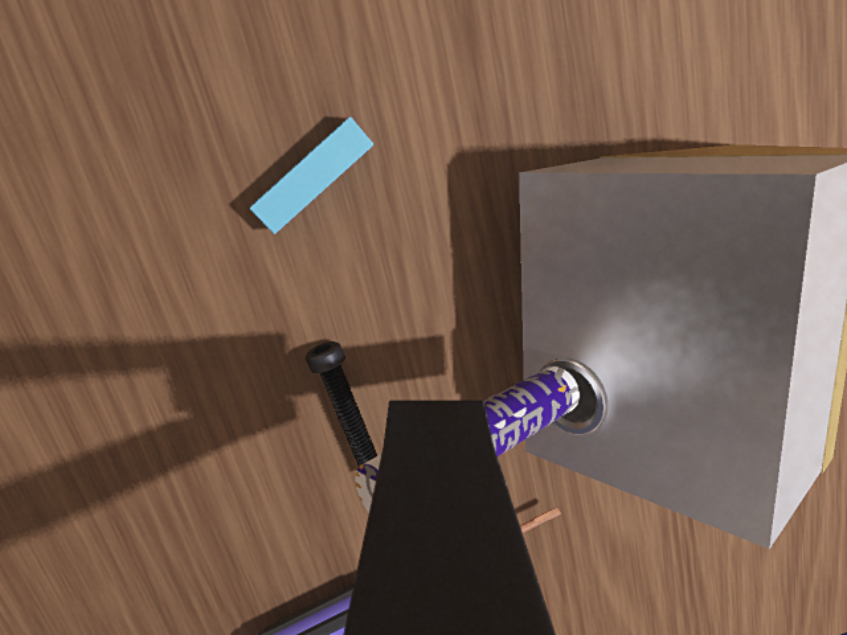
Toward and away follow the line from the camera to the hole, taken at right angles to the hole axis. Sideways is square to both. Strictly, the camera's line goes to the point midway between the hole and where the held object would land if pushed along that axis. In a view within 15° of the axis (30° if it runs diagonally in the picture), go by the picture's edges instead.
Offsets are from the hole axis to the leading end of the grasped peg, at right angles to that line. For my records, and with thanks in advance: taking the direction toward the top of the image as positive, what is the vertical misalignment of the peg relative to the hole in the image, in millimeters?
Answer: +3.6 mm
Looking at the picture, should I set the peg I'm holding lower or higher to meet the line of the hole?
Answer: lower
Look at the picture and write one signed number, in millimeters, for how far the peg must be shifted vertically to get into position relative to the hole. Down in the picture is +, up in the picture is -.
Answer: +3.6 mm
